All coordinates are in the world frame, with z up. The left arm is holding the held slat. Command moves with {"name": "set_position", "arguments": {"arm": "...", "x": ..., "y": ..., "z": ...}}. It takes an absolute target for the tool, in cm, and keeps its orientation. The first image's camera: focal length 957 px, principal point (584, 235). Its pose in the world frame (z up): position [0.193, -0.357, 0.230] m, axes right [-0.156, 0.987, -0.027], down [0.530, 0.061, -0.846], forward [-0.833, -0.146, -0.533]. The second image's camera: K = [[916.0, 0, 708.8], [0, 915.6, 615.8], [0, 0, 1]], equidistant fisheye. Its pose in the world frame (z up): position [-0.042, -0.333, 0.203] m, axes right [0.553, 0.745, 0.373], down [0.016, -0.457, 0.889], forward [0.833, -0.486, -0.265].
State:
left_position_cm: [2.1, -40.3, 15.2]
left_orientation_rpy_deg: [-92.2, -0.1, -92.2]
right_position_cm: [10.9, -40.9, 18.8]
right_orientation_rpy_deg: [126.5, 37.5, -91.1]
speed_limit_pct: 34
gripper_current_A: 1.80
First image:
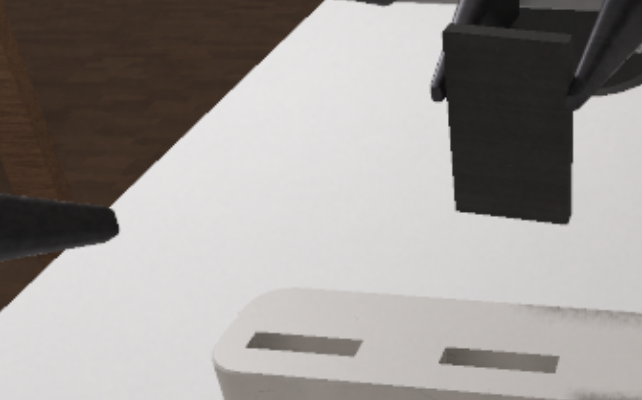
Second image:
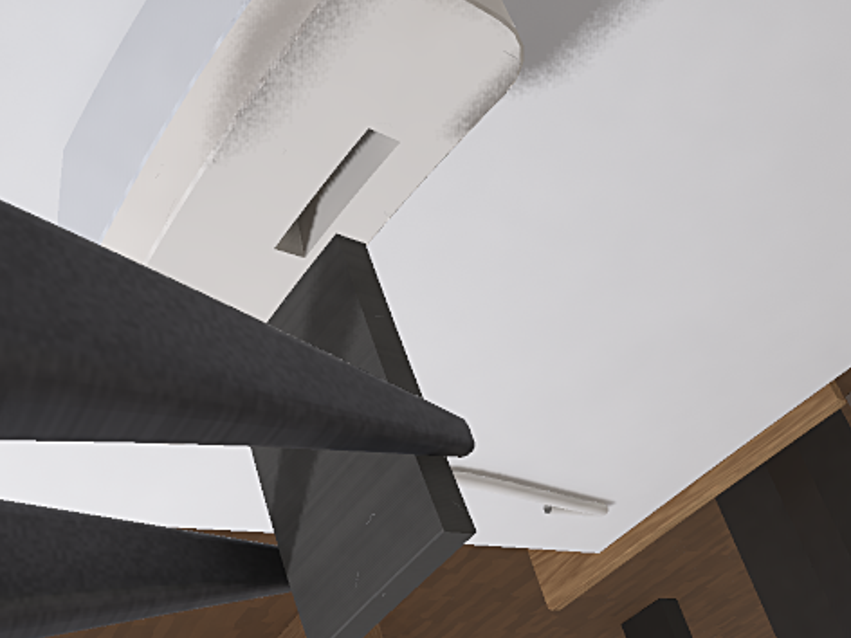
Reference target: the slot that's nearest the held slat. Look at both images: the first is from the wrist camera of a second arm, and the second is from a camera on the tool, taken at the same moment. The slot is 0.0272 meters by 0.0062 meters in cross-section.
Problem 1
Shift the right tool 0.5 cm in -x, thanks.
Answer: {"name": "set_position", "arguments": {"arm": "right", "x": 10.4, "y": -40.9, "z": 18.8}}
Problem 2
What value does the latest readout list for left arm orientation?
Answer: [-92.2, -0.1, -92.2]
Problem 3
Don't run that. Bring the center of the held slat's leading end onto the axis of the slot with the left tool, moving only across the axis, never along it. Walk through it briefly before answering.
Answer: Now at [2.1, -40.3, 15.2]
Move by [1.4, -0.2, 0.0]
x: 2.1 + 1.4 = 3.5
y: -40.3 - 0.2 = -40.5
z: 15.2 + 0.0 = 15.2
Answer: {"name": "set_position", "arguments": {"arm": "left", "x": 3.5, "y": -40.5, "z": 15.2}}
